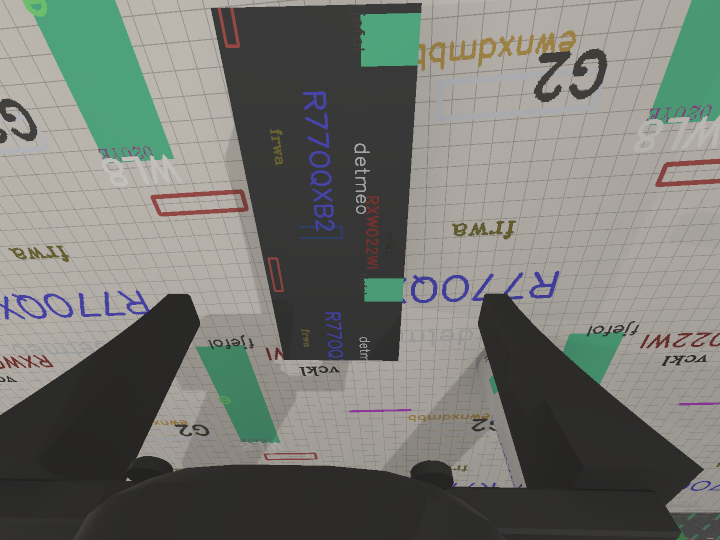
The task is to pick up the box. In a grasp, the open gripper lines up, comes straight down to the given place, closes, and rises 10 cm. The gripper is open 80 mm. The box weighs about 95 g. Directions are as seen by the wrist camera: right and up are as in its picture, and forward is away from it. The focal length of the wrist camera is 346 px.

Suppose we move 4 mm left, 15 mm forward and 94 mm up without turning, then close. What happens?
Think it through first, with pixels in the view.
Open fingertips: (206, 16) and (453, 9)
Their height above the table: 25 mm
Way in: clear.
The fingers overlap it by 30 mm from their tips.
Width at the pads: 52 mm
Once gripped, the pads press on it head-on.
Weight: about 95 g
Center of mass: (338, 204), 64 mm horizontally from the middle of where it's gripped
The pads can hold that.
Answer: It's held firmly, and lifts cleanly.

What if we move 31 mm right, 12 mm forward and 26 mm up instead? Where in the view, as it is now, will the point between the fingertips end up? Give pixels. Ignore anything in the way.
(438, 221)

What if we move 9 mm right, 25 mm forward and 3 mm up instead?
(365, 290)
